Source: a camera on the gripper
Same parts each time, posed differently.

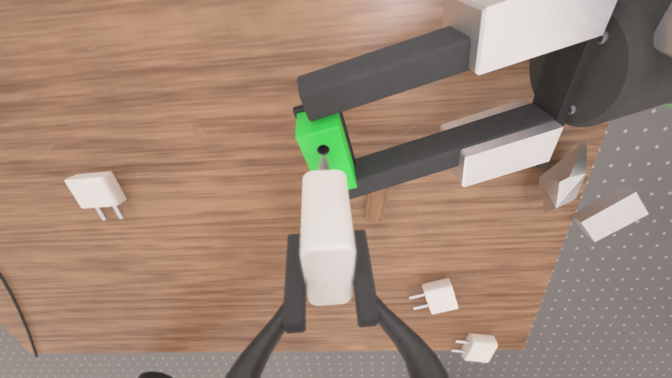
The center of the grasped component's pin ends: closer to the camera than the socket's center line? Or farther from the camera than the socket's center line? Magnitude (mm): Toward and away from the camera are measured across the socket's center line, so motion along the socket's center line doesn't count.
Closer, 0.6 mm
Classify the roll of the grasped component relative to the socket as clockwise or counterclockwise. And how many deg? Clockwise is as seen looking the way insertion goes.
Clockwise, 15°
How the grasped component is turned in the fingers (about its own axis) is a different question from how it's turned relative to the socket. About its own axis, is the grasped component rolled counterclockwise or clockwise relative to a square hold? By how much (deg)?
0°
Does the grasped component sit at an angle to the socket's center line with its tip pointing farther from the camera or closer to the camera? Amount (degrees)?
0°

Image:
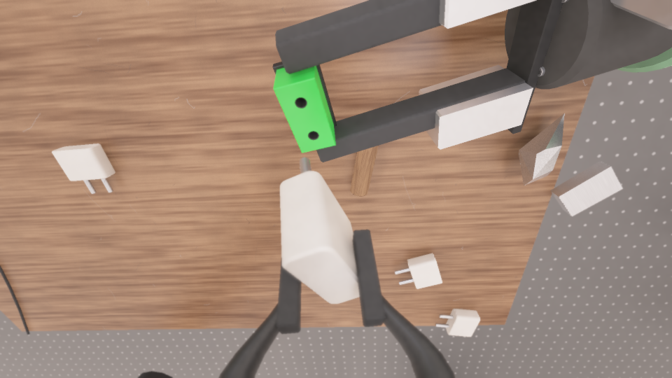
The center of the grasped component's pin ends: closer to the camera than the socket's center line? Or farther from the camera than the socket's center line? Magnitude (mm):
Farther, 10.1 mm
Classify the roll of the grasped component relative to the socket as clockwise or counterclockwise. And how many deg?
Counterclockwise, 7°
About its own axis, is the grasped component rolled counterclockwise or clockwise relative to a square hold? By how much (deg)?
Counterclockwise, 21°
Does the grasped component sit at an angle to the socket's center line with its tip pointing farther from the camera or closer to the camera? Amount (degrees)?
Farther, 1°

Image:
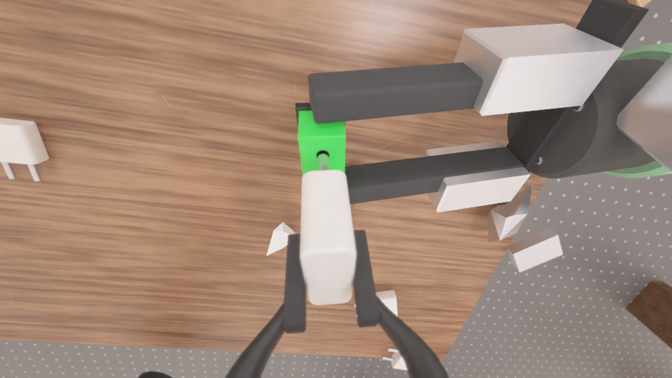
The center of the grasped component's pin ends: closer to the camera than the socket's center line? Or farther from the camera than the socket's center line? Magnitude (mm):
0.0 mm
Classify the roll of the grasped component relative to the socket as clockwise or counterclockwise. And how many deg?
0°
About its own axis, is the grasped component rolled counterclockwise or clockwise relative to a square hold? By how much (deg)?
0°
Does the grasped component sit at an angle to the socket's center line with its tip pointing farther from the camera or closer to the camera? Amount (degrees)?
0°

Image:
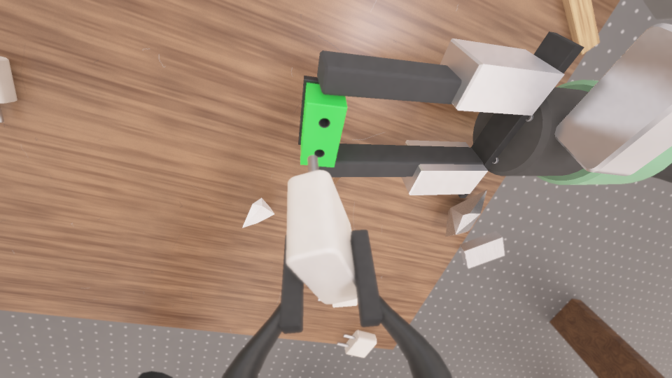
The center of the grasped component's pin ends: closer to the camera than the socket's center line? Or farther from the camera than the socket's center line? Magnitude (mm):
Closer, 0.3 mm
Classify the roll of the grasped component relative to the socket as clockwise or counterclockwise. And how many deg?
Counterclockwise, 25°
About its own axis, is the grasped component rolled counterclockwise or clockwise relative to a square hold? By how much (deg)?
Counterclockwise, 15°
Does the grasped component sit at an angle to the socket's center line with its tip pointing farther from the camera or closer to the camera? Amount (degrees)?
Closer, 1°

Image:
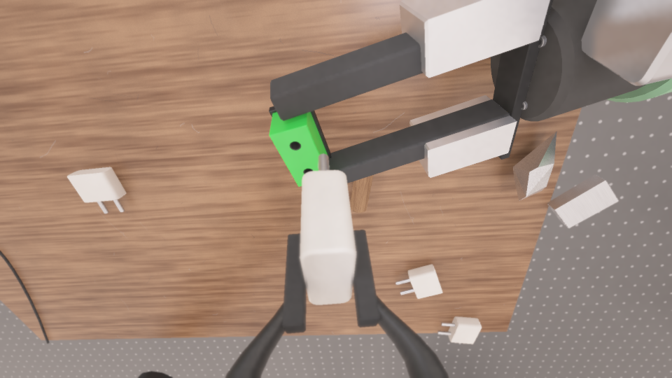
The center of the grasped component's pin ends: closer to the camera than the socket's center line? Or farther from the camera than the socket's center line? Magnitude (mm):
Closer, 10.4 mm
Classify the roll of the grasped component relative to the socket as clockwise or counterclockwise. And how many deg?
Clockwise, 15°
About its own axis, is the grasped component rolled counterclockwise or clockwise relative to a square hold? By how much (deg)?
0°
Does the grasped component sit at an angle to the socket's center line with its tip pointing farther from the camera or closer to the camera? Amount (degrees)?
0°

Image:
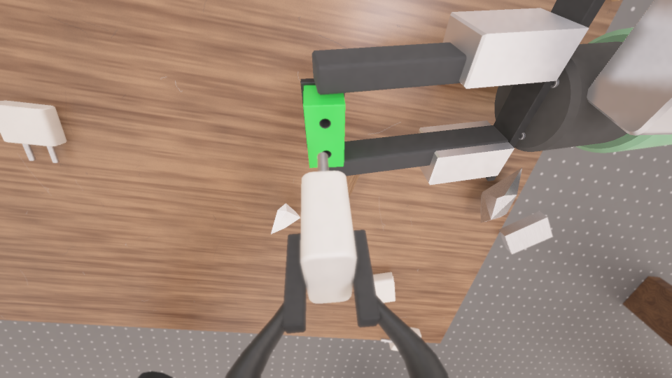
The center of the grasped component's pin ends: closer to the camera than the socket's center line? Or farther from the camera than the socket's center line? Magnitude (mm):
Closer, 0.9 mm
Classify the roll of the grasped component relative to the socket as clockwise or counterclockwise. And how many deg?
0°
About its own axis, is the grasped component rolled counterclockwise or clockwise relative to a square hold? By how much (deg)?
0°
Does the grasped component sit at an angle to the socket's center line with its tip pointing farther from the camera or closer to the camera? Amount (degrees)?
Closer, 3°

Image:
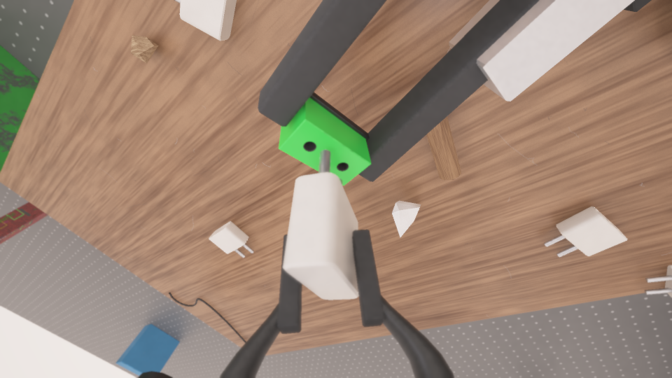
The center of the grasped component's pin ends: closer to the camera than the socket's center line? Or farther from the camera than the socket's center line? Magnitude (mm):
Farther, 0.5 mm
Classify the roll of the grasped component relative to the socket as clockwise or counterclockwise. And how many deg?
Clockwise, 33°
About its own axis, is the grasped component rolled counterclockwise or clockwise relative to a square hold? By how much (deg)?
Counterclockwise, 16°
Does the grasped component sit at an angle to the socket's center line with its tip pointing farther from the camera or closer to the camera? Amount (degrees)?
Closer, 8°

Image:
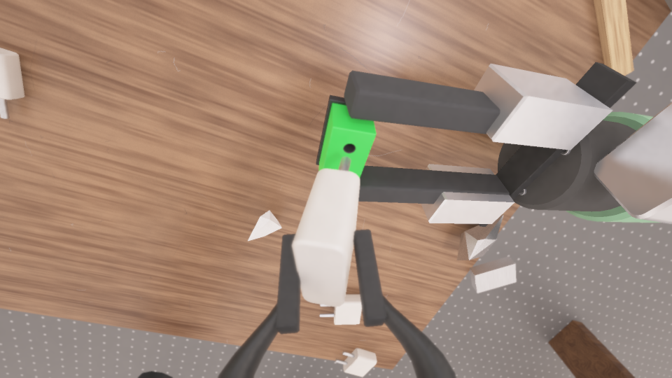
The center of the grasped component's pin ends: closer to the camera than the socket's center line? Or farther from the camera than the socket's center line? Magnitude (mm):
Closer, 0.1 mm
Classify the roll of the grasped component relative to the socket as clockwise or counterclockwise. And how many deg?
Counterclockwise, 12°
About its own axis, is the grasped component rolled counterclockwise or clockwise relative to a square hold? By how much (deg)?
0°
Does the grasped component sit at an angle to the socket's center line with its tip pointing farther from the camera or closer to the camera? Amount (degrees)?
Farther, 3°
